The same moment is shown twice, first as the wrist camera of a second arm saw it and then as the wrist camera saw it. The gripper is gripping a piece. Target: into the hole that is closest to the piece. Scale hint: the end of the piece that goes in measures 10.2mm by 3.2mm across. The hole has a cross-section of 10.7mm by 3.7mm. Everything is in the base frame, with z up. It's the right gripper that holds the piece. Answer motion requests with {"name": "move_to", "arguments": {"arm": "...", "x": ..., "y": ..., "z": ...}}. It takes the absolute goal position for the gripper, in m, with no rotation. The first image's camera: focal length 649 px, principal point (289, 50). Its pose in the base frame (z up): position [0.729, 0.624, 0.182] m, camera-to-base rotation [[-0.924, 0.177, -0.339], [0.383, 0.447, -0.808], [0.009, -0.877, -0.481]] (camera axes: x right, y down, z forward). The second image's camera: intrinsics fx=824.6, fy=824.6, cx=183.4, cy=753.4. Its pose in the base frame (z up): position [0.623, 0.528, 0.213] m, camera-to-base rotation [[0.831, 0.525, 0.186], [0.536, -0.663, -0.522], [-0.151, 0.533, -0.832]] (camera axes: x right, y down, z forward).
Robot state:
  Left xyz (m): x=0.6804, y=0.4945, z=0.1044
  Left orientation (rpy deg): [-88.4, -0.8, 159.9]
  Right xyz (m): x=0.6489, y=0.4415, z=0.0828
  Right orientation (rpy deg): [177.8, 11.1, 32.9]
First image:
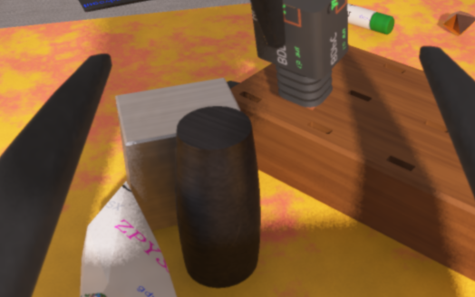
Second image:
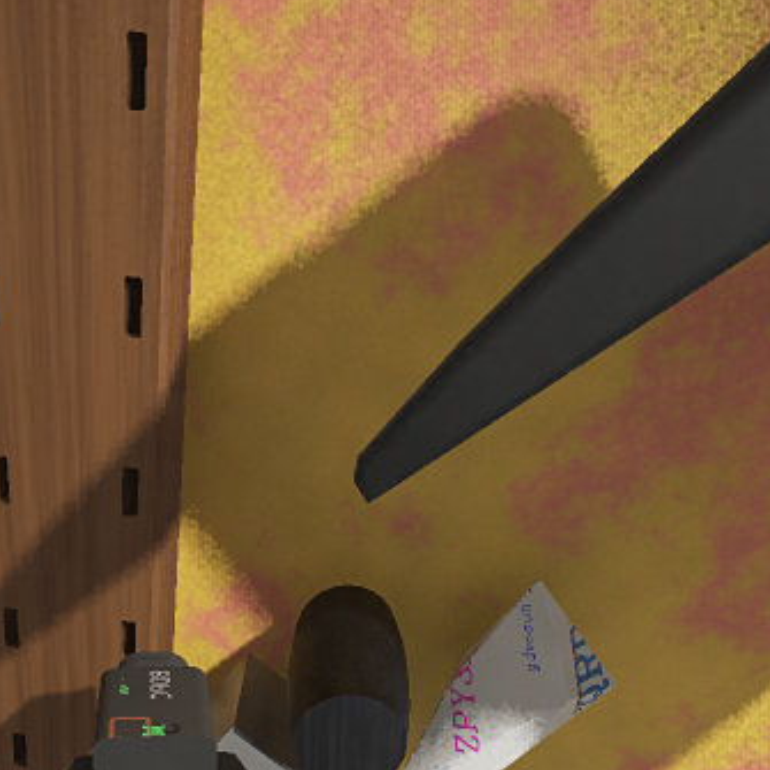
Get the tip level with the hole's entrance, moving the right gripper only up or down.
{"name": "move_to", "arguments": {"arm": "right", "x": 0.6489, "y": 0.4415, "z": 0.0674}}
